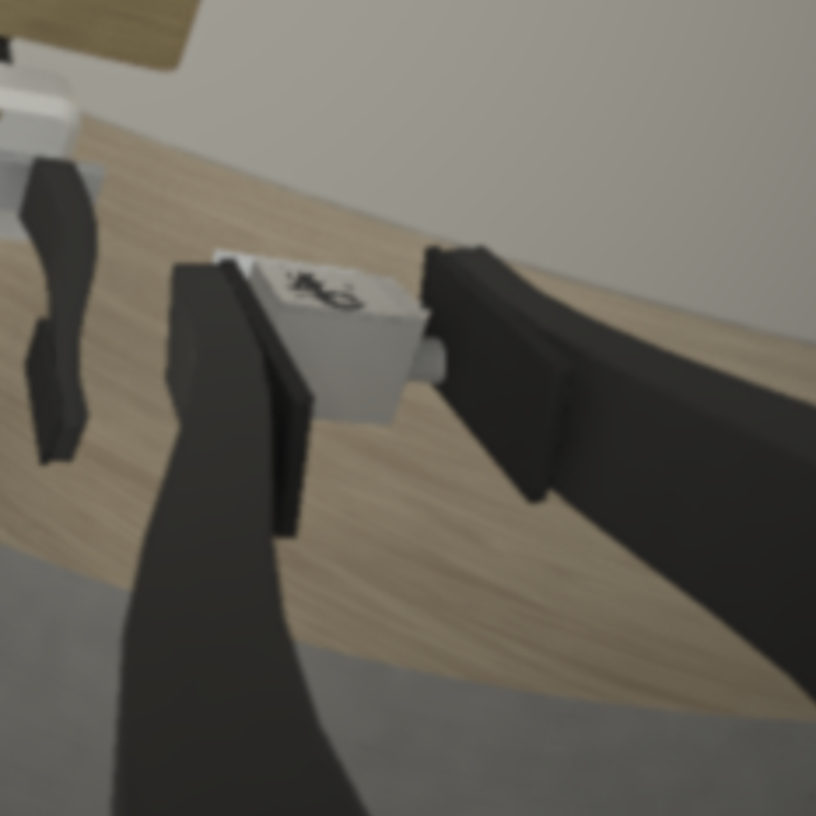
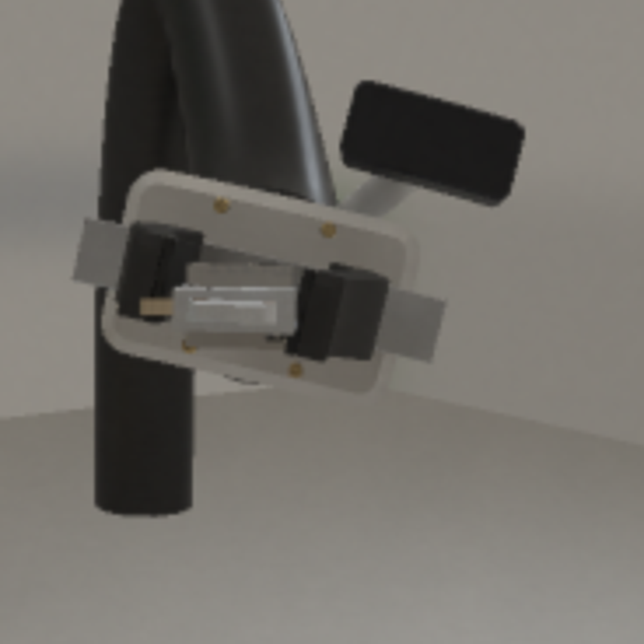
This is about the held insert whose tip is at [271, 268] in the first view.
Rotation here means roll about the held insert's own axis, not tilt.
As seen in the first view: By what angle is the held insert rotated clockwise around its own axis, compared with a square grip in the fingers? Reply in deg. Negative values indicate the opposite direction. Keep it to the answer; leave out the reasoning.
11

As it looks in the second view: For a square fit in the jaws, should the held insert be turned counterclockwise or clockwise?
clockwise

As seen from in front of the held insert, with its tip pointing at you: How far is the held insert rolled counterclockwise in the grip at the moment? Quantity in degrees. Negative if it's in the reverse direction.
11
